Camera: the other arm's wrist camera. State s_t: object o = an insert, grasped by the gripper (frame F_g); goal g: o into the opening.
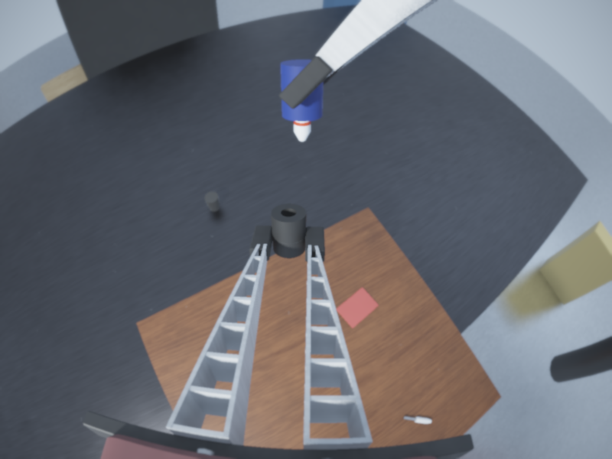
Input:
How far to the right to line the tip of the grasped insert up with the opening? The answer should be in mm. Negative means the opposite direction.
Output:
-7

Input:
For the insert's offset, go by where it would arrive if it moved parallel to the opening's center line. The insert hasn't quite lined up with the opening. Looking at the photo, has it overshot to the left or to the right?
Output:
It has overshot to the right.

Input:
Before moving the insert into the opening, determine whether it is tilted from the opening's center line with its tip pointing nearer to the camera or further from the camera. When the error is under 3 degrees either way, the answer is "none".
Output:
Further

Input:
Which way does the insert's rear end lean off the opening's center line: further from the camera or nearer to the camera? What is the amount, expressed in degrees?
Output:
Nearer, 5.2 degrees

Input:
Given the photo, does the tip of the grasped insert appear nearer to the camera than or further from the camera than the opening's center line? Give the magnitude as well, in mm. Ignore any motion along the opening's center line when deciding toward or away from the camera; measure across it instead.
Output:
Nearer, 1 mm

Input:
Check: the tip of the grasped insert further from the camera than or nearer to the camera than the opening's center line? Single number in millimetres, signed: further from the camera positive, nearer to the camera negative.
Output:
-1
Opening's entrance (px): [288, 212]
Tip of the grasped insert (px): [302, 139]
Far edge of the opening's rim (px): [288, 208]
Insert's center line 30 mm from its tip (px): [302, 75]
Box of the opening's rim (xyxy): [280, 208, 296, 216]
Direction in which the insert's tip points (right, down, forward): [0.00, 0.76, 0.65]
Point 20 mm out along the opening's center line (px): [288, 177]
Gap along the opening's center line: 40 mm
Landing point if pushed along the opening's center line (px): [301, 213]
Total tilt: 5.3 degrees
